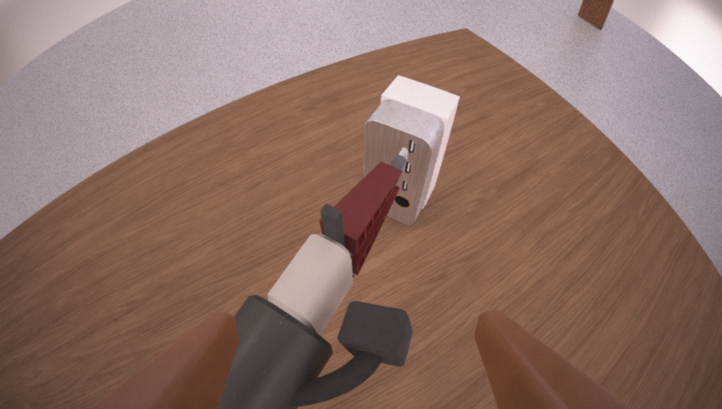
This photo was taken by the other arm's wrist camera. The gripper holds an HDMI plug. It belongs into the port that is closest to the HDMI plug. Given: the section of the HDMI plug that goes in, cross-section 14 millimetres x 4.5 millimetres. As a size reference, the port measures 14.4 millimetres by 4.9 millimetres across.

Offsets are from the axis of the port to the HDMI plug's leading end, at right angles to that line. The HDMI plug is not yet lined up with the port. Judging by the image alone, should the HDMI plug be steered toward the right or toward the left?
Toward the right
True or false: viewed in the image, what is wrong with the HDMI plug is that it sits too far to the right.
False
